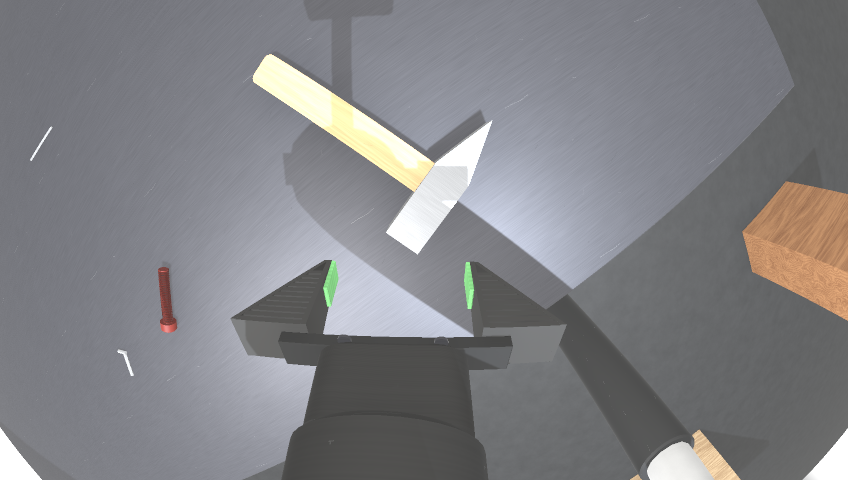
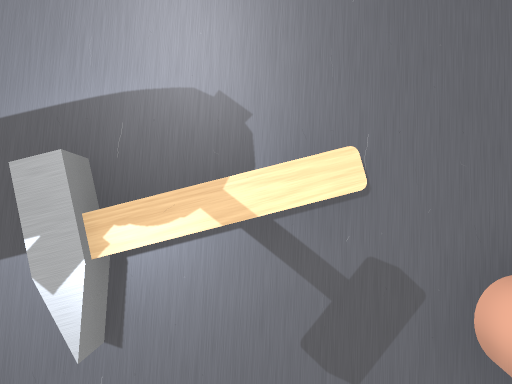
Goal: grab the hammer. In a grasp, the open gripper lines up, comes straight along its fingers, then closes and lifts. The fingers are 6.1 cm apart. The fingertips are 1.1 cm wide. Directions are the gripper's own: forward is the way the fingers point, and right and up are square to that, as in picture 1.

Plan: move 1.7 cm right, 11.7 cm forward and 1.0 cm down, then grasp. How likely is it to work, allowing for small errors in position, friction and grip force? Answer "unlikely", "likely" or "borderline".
borderline

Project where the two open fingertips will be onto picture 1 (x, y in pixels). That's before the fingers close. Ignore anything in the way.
[391, 183] and [471, 184]

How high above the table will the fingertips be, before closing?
0.8 cm
